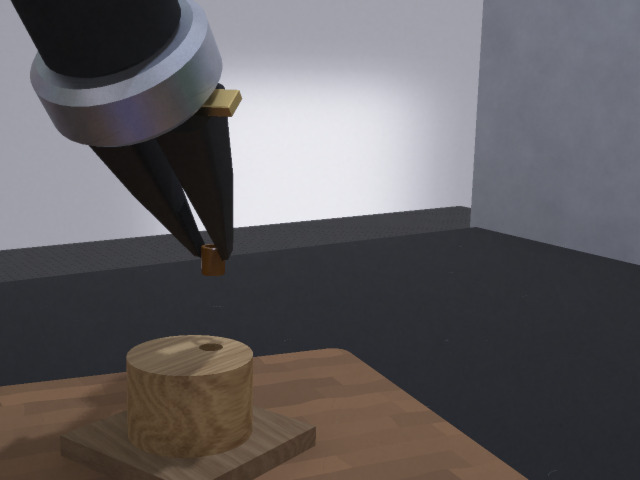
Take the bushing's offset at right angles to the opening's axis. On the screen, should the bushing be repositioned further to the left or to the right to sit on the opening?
It should be repositioned further to the left.
